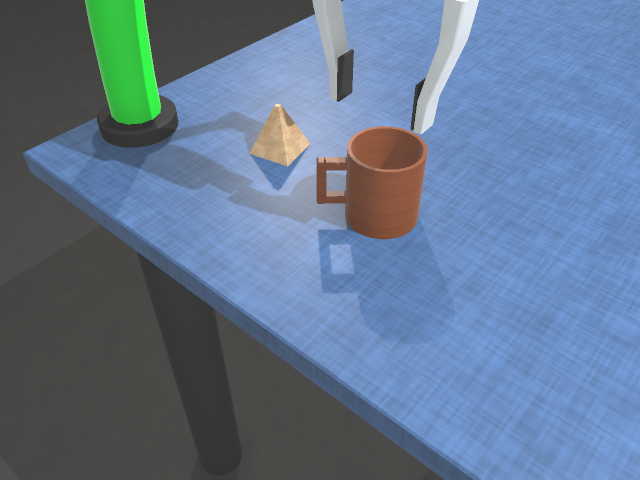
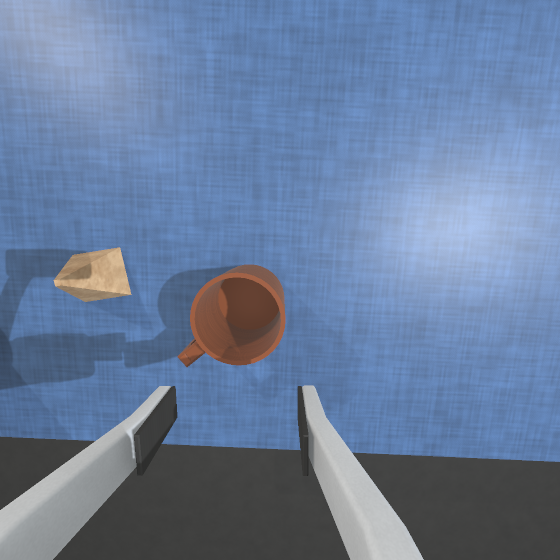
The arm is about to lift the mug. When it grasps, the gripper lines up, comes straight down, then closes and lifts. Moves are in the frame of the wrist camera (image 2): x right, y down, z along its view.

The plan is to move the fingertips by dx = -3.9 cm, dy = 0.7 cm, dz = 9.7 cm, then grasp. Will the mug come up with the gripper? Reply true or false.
false
